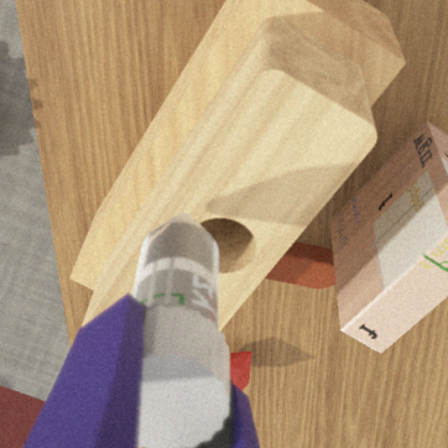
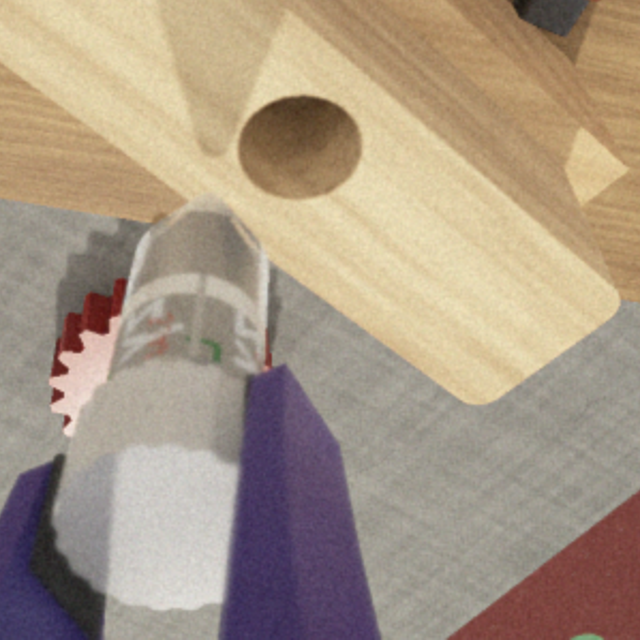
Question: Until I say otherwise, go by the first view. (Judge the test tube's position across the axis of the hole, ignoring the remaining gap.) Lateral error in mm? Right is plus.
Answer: -10 mm

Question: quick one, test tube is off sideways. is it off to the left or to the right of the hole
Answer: to the left

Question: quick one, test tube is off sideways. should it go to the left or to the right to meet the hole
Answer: to the right

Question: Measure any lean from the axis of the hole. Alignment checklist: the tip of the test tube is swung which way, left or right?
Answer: left

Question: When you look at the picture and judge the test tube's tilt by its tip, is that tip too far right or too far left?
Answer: The tip is too far left.

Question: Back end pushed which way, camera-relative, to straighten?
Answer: Away from the camera.

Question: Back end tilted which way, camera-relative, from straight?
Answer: Toward the camera.

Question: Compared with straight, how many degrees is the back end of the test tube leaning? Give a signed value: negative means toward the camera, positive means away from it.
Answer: -5.2°

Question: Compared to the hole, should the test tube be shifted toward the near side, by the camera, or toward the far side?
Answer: Toward the far side, 9 mm.

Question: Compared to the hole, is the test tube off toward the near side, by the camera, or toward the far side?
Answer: Toward the near side, 9 mm.

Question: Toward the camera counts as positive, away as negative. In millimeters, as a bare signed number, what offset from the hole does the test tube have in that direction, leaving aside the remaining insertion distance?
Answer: 9
